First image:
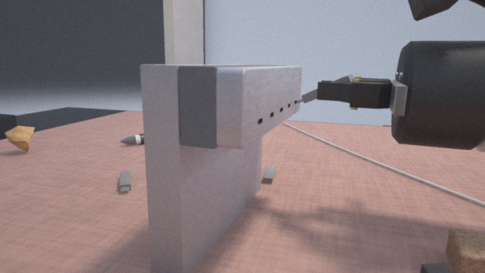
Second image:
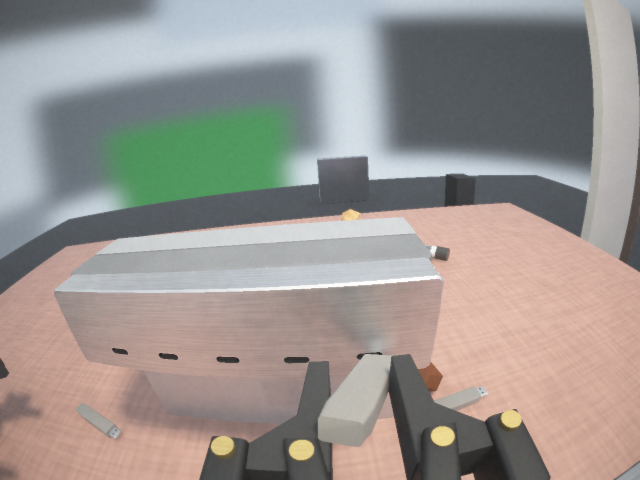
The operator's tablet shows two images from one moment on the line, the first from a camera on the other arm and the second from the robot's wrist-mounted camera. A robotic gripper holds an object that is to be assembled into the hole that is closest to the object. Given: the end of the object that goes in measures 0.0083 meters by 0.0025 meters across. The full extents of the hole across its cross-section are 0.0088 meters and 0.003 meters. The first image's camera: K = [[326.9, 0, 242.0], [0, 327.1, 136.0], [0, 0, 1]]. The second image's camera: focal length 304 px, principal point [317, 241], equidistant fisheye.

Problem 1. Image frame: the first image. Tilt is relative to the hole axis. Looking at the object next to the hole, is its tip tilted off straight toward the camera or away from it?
Its tip is tilted off away from the camera.

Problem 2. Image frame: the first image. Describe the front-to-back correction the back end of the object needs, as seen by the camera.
Leaning away from the camera

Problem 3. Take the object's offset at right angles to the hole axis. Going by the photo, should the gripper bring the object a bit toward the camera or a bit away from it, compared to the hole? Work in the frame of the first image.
A bit toward the camera, 4.4 mm.

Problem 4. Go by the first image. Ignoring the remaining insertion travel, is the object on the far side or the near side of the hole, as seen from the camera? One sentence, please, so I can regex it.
It is on the far side.

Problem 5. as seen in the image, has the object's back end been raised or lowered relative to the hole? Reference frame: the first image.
it's been raised.

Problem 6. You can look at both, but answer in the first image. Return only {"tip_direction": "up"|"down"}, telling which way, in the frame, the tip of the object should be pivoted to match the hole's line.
{"tip_direction": "up"}

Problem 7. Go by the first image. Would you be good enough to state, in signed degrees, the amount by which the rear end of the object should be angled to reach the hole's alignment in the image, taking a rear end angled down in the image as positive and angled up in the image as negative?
+23°
